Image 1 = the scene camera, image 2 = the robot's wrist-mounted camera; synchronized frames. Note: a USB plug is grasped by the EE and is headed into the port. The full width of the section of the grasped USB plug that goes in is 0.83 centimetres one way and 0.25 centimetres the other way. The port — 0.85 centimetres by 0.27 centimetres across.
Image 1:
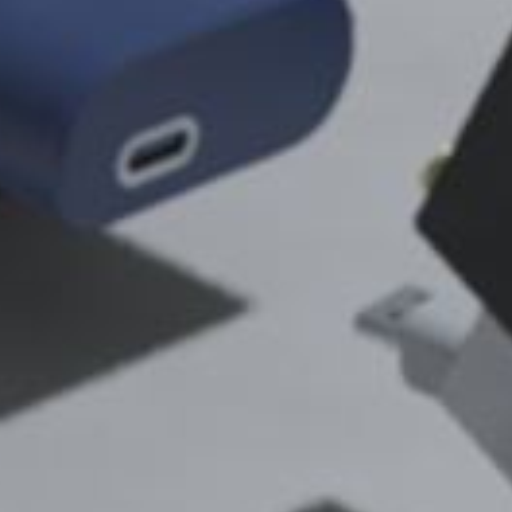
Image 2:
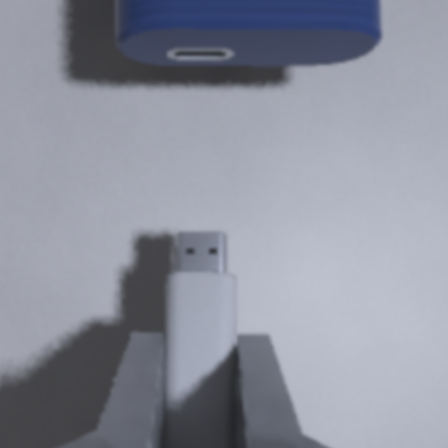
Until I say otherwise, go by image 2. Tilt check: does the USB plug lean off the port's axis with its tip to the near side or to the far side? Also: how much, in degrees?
far side, 4.9°

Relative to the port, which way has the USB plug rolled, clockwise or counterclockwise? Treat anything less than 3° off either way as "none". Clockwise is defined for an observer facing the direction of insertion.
counterclockwise

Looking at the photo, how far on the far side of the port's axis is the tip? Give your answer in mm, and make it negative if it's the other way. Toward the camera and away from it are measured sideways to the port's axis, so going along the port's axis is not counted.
4.5

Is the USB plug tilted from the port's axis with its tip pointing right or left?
right

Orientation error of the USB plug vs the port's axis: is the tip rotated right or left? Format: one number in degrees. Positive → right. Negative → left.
1.9
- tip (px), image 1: [382, 308]
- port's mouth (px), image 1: [157, 151]
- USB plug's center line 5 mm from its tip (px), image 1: [423, 325]
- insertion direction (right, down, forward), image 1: [-0.75, -0.42, 0.51]
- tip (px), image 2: [202, 232]
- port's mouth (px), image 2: [200, 54]
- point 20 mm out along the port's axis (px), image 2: [202, 177]
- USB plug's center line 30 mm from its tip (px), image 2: [199, 420]
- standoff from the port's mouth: 28.4 mm
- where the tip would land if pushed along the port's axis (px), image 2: [198, 63]
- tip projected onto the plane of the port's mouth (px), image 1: [155, 195]

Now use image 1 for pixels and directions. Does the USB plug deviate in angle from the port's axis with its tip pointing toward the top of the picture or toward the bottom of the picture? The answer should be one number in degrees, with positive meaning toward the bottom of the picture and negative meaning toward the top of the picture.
2.7
